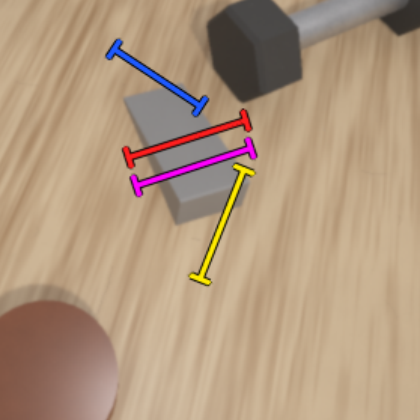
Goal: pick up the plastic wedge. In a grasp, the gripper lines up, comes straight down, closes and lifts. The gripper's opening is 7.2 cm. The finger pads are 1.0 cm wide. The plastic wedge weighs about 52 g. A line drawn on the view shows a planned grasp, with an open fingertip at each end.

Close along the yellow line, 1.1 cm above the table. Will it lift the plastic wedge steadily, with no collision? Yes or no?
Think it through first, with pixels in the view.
Open fingertips: (200, 279) and (243, 169)
Way in: clear.
The fingers overlap it by 1.6 cm from their tips.
They only catch its edge, so the first finger pushes it aside.
Answer: No
